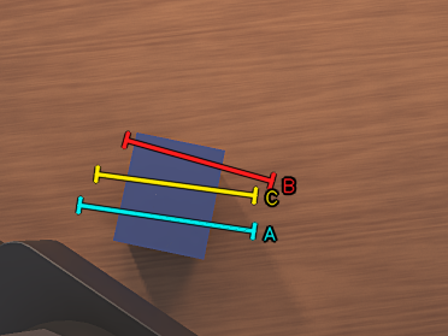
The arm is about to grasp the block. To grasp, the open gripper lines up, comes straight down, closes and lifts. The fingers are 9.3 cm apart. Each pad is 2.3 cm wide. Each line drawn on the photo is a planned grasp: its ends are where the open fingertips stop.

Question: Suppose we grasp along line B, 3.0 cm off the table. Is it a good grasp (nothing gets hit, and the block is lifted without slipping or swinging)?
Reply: Yes
